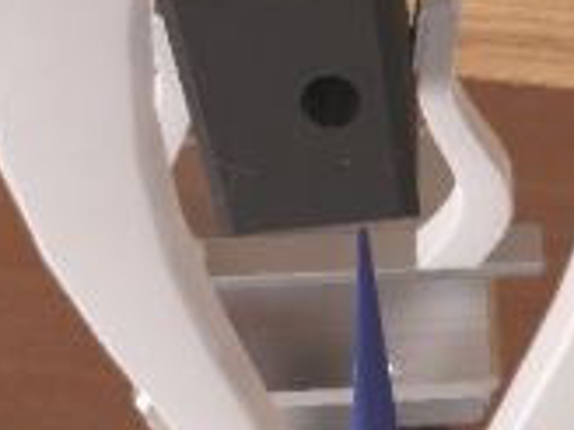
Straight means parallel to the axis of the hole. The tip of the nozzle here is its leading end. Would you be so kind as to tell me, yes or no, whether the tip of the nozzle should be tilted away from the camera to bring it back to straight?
Yes
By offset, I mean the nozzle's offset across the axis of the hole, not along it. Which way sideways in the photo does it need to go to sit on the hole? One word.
left
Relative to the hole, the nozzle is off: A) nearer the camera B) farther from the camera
A
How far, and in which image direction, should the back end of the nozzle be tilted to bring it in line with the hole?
3° to the left
